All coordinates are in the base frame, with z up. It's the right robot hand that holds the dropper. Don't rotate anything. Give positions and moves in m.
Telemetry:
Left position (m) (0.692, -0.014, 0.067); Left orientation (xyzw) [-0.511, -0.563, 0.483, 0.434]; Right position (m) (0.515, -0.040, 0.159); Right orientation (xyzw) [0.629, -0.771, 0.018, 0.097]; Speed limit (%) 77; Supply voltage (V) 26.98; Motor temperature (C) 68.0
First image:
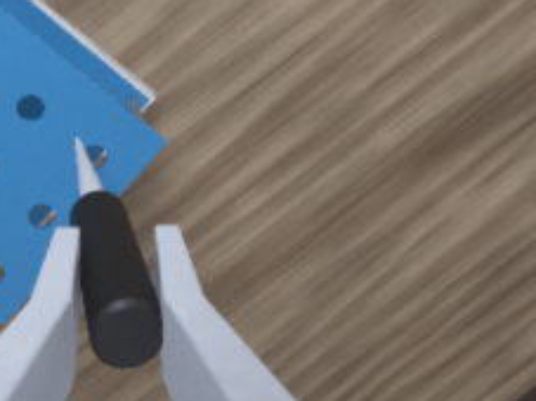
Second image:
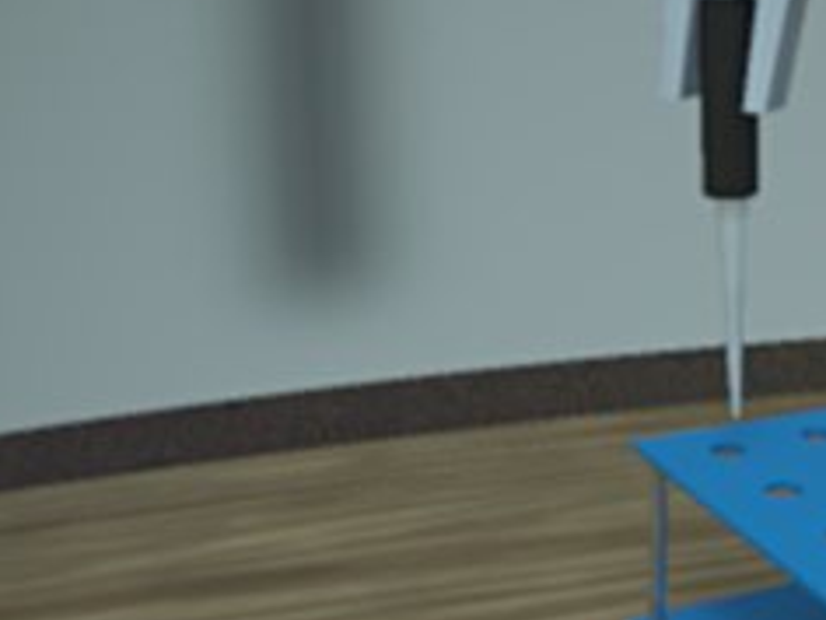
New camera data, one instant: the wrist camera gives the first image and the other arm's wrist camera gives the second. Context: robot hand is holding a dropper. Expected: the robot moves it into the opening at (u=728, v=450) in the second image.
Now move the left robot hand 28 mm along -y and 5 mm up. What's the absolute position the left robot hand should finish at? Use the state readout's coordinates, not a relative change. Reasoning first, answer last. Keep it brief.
Now at (0.692, -0.014, 0.067)
Move by (0.000, -0.028, 0.005)
x: 0.692 + 0.000 = 0.692
y: -0.014 - 0.028 = -0.042
z: 0.067 + 0.005 = 0.072
Final answer: (0.692, -0.042, 0.072)
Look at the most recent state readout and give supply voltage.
26.98 V
